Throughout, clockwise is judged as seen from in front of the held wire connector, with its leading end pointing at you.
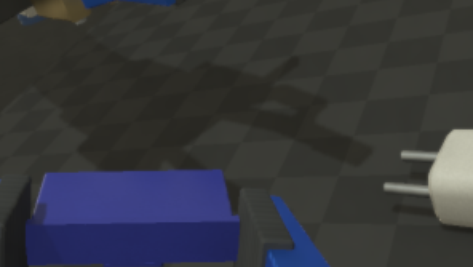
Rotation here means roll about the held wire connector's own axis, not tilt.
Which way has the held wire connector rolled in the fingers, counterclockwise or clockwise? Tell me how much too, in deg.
4.5 deg clockwise
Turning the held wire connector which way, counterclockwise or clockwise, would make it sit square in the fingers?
counterclockwise
